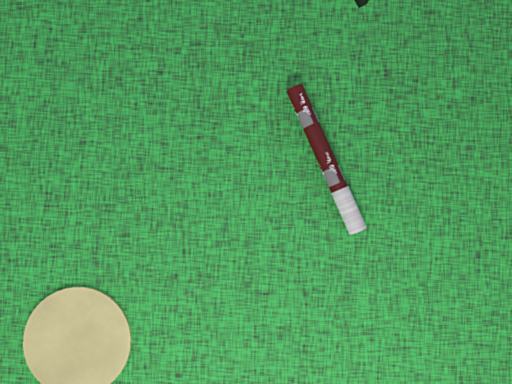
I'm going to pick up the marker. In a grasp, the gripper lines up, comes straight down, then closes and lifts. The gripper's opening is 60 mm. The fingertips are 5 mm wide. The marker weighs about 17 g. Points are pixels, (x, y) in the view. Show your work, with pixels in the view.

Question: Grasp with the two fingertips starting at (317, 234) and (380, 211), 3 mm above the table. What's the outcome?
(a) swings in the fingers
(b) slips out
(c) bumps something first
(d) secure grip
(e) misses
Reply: Way in: clear.
The fingers overlap it by 13 mm from their tips.
Width at the pads: 15 mm
Once gripped, the pads press on it head-on.
Weight: about 17 g
Center of mass: (326, 159), 61 mm horizontally from the middle of where it's gripped
The pads can hold that.
Answer: d
